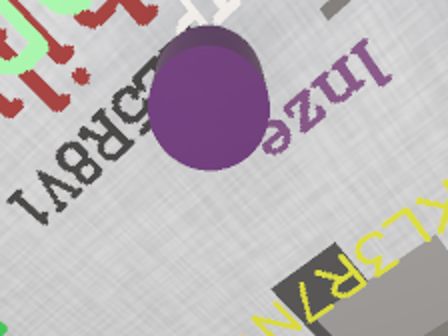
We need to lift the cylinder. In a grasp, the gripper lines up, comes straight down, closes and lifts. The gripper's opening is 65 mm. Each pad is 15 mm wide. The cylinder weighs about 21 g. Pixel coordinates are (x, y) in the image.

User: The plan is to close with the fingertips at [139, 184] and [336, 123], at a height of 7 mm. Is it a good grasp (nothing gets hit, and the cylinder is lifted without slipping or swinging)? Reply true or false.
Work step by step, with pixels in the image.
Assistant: Way in: clear.
The fingers overlap it by 20 mm from their tips.
They only catch its edge, so the first finger pushes it aside.
Answer: false
